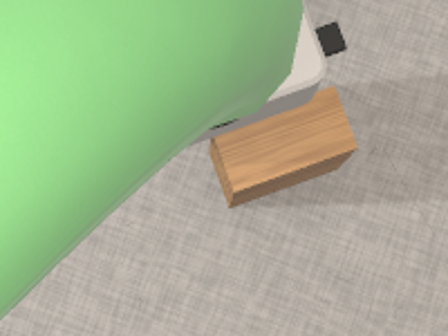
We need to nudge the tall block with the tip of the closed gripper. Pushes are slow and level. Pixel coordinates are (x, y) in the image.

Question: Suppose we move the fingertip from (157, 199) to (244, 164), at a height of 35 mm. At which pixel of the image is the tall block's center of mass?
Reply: (278, 150)

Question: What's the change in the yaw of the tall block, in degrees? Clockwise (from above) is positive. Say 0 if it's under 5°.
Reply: 0
